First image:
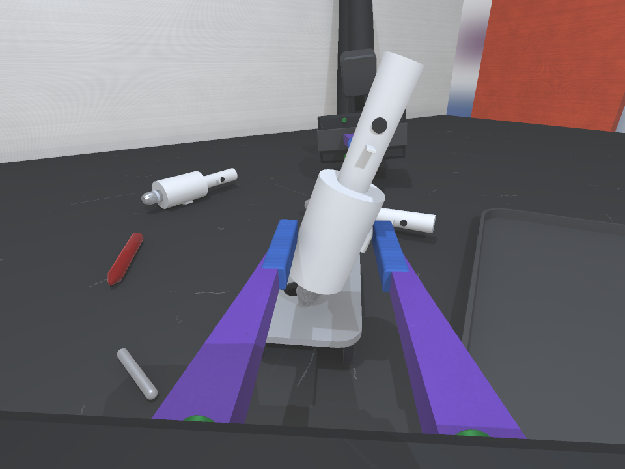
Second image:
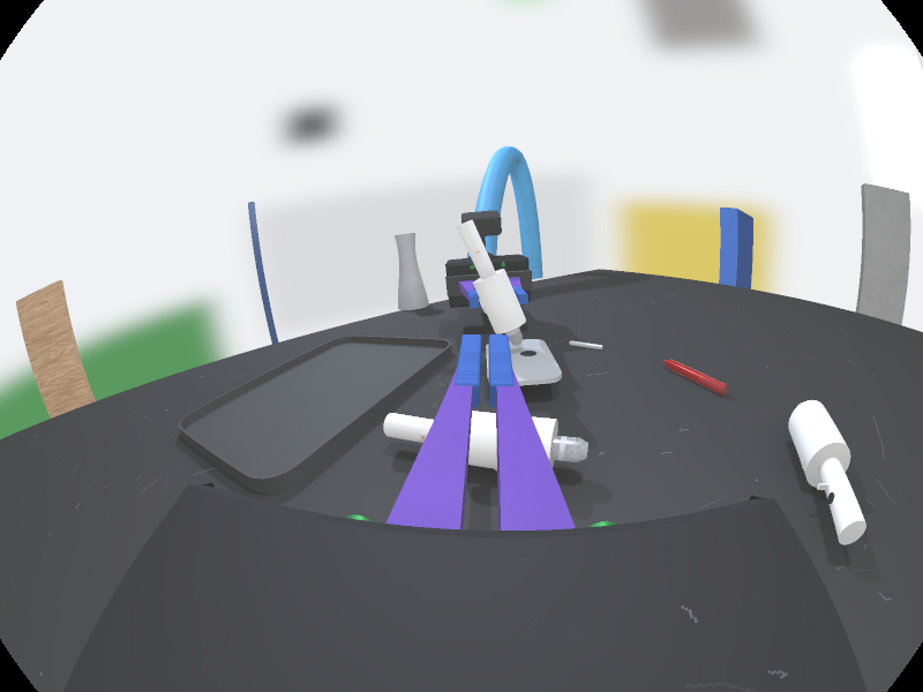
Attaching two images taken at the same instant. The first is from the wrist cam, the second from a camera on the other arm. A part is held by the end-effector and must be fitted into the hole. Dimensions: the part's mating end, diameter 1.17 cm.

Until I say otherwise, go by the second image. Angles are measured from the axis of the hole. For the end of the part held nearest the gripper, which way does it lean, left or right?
left

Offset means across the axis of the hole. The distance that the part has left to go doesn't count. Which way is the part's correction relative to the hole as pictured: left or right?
Right

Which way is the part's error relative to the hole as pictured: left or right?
Left

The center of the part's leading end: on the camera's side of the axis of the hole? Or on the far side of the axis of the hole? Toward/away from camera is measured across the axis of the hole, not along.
Far side

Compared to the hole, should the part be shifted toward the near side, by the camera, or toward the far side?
Toward the near side, 14 mm.
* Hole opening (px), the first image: [295, 288]
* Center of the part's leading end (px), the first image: [305, 300]
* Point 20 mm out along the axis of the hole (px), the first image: [294, 255]
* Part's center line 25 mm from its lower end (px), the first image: [322, 258]
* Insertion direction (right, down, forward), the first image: [0.02, 0.90, 0.44]
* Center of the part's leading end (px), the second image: [517, 343]
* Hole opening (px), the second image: [528, 353]
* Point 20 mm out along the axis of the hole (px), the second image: [527, 329]
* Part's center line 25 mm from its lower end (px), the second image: [506, 316]
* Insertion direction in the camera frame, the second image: [0.09, 0.94, 0.33]
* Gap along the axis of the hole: 4 mm
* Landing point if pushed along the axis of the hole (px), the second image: [518, 347]
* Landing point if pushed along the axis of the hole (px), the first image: [305, 307]

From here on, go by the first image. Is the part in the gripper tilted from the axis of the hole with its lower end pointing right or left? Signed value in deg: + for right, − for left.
-19

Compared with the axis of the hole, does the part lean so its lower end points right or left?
Left
